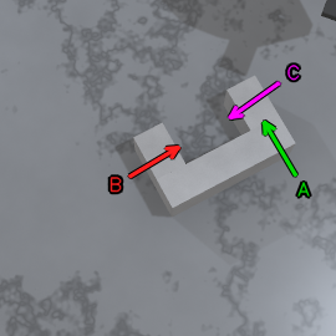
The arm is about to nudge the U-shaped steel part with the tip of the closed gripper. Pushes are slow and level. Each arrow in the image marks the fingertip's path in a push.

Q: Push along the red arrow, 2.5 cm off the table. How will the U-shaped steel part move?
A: It slides, and turns clockwise by about 10° (seen from above).
